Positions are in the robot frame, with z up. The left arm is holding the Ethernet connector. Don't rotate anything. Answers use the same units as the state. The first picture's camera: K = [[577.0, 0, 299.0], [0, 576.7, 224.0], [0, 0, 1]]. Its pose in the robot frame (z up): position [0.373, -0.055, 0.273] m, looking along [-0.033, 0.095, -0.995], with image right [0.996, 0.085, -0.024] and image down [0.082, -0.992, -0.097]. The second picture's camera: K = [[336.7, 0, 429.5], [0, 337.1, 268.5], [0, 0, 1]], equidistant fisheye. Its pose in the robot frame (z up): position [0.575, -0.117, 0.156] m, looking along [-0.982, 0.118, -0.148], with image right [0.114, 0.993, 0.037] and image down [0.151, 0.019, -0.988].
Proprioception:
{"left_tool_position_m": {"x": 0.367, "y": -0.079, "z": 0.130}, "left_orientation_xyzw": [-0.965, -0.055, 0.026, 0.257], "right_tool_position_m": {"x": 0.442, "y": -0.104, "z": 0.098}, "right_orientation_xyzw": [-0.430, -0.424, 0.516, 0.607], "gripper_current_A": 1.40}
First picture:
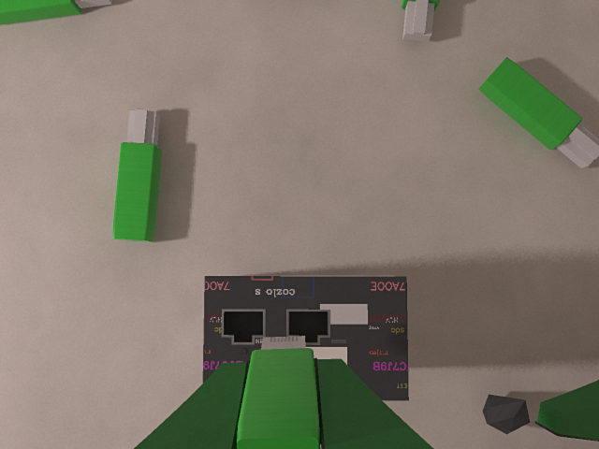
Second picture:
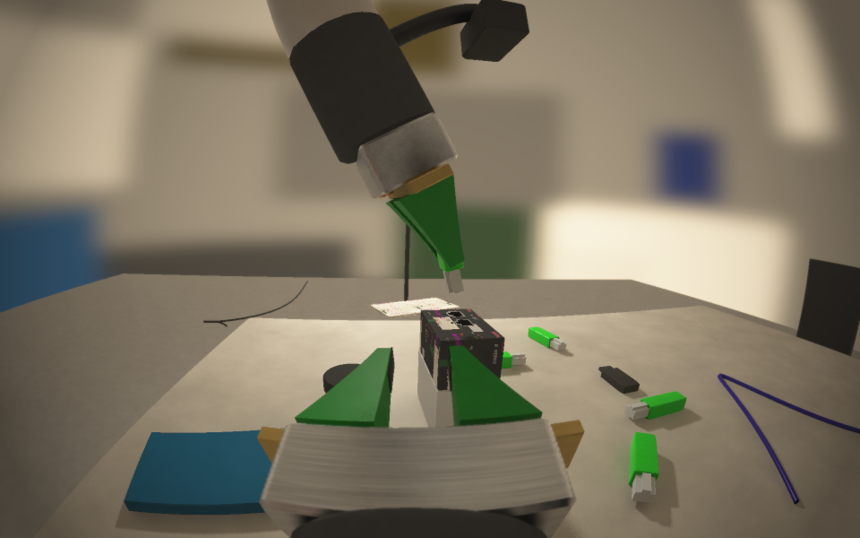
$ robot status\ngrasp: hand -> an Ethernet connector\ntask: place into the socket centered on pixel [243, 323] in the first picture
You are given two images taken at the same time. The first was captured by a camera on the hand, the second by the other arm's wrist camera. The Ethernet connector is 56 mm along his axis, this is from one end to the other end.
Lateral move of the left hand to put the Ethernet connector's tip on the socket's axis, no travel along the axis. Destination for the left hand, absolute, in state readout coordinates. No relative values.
{"x": 0.353, "y": -0.075, "z": 0.130}
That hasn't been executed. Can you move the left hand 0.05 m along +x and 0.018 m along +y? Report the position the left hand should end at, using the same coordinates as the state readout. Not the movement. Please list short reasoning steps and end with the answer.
Now at {"x": 0.367, "y": -0.079, "z": 0.130}
Move by {"x": 0.050, "y": 0.018, "z": 0.000}
x: 0.367 + 0.050 = 0.417
y: -0.079 + 0.018 = -0.061
z: 0.130 + 0.000 = 0.130
Answer: {"x": 0.417, "y": -0.061, "z": 0.130}
